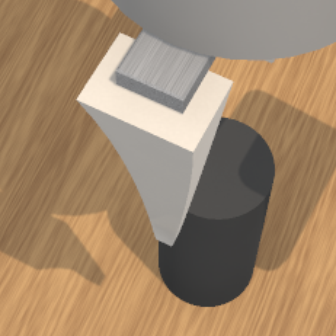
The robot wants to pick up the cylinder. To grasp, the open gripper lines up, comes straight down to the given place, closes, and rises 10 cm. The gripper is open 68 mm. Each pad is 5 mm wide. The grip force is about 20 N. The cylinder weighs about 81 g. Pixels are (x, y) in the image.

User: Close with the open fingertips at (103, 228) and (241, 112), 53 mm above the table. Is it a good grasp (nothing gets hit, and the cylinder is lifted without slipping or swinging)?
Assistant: No
